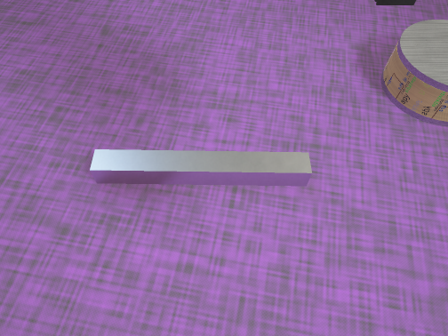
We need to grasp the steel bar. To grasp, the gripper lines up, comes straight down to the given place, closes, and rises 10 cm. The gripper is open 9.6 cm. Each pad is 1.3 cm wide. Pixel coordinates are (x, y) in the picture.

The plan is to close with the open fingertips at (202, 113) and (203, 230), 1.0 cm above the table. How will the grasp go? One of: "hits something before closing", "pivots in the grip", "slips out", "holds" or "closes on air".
holds
